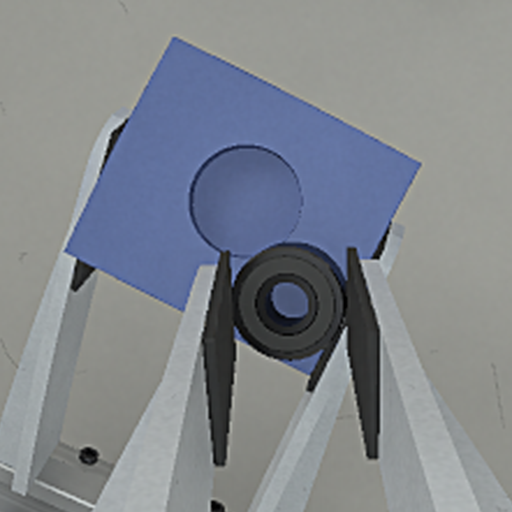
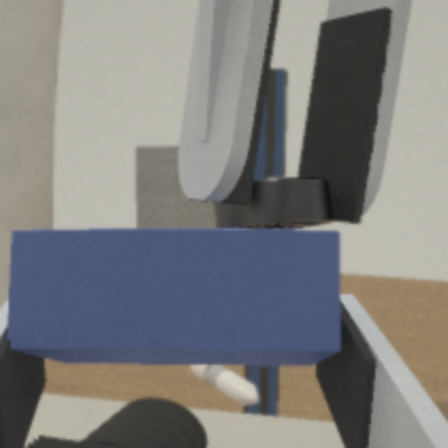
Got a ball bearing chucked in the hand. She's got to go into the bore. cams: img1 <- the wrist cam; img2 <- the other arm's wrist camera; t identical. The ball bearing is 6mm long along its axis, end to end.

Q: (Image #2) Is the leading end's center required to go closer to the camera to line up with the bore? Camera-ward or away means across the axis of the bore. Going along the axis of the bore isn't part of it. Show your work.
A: Leading end at (274, 227), bore at (185, 256)
Gap along the axis ≈ 2.6 mm
Pushed straight in, it lands at (274, 244)
Its miss has a component of 12.9 px closer to the camera
Scale that way ≈ 1.32 px/mm
Offset = 12.9 / 1.32 = 9.8 mm
Answer: No
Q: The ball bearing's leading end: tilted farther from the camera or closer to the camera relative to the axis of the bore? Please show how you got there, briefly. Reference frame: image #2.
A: Leading end at (274, 227)
10 mm back along its center line: (267, 159)
If it were straight, that would be at (274, 161)
The difference has a component of 3.4 px closer to the camera
At about 2.14 px/mm, that's 3.4 / 2.14 = 1.6 mm
Its back end leans asin(1.6 / 10) = 9° that way, so its leading end points farther from the camera
Answer: Farther
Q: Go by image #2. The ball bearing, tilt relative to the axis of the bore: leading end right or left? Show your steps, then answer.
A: Leading end at (274, 227)
10 mm back along its center line: (267, 159)
If it were straight, that would be at (274, 161)
The difference has a component of 7.3 px left
At about 6.83 px/mm, that's 7.3 / 6.83 = 1.1 mm
Its back end leans asin(1.1 / 10) = 6° that way, so its leading end points right
Answer: Right
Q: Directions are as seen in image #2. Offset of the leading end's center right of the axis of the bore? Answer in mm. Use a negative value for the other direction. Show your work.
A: Leading end at (274, 227), bore at (185, 256)
Gap along the axis ≈ 2.6 mm
Pushed straight in, it lands at (274, 244)
Its miss has a component of 88.4 px right
Scale that way ≈ 6.66 px/mm
Offset = 88.4 / 6.66 = 13.3 mm
Answer: +13.3
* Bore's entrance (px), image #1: (245, 201)
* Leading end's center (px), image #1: (293, 297)
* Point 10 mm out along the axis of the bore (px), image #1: (241, 199)
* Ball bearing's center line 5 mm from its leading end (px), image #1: (287, 303)
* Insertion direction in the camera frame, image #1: [-0.12, -0.19, 0.98]
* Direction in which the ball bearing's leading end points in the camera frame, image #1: [0.05, -0.27, 0.96]
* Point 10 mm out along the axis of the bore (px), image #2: (187, 195)
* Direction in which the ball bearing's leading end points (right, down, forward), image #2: [0.09, 0.99, 0.13]
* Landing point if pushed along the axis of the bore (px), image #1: (293, 295)
